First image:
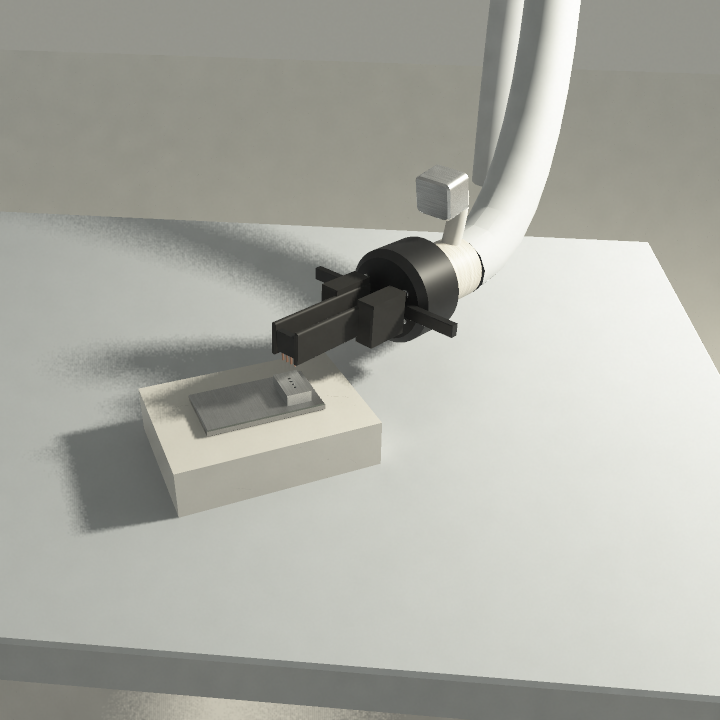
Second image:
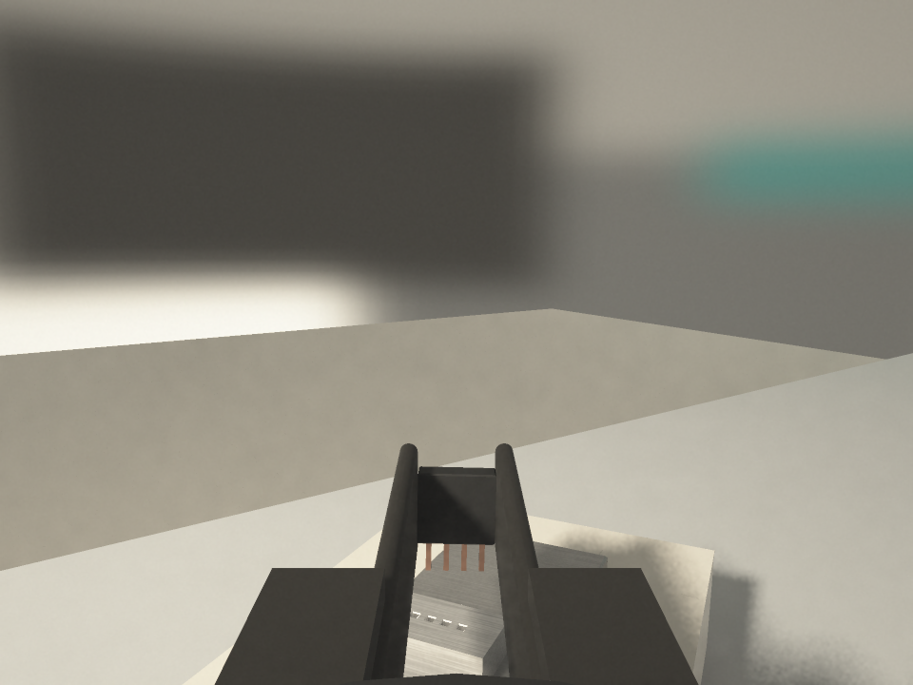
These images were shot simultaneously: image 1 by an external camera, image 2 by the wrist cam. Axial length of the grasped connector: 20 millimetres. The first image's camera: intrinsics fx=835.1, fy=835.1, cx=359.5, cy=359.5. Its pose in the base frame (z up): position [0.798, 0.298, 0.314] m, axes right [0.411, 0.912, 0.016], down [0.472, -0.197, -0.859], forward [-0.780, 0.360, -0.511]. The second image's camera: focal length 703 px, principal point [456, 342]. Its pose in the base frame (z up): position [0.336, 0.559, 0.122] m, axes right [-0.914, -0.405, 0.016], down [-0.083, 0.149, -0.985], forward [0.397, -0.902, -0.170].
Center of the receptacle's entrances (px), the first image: [291, 382]
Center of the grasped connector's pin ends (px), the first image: [289, 362]
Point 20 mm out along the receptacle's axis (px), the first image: [290, 354]
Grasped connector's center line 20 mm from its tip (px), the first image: [287, 333]
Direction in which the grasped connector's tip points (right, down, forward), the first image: [-0.01, 0.86, 0.51]
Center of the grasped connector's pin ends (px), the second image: [454, 569]
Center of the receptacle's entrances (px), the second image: [437, 620]
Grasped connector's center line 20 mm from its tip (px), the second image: [457, 473]
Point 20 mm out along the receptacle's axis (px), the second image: [438, 528]
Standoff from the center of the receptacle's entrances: 1.20 cm
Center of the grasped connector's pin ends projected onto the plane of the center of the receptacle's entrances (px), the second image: [453, 625]
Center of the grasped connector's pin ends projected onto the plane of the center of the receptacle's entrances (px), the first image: [289, 379]

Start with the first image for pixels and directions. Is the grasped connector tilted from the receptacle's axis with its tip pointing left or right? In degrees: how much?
Right, 1°

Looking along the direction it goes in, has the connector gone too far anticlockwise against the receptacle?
Yes

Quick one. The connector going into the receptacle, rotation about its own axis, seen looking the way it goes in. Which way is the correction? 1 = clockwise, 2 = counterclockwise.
1

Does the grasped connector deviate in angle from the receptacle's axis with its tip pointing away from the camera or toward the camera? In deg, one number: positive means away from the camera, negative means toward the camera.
0

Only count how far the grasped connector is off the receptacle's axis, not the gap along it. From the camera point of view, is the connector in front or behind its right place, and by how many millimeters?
Behind, 3.4 mm

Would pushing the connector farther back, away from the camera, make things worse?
Yes

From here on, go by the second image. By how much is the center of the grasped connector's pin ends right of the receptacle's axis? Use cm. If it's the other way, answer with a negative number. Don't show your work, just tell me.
0.33
